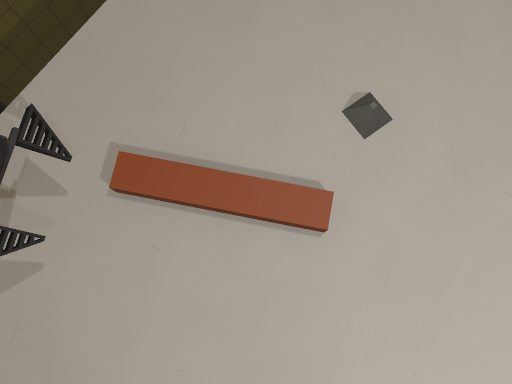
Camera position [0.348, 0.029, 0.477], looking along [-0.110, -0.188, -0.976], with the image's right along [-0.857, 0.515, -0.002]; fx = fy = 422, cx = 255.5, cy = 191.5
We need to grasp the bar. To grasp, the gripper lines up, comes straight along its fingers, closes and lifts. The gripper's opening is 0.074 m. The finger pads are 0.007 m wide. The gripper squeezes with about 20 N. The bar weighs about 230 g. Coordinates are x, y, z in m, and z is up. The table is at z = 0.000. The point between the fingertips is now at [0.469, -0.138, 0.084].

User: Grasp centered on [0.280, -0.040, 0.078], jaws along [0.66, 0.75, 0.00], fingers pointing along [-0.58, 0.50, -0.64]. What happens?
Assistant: The fingers miss it, and close on air.
